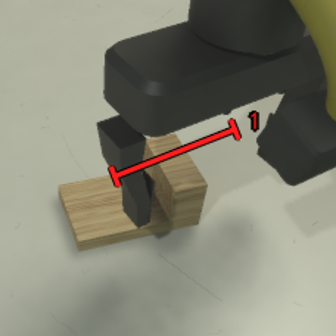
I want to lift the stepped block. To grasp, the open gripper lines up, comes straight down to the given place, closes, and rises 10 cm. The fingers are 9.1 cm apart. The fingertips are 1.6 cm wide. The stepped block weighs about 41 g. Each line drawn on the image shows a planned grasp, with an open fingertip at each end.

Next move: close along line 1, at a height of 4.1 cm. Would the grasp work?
No
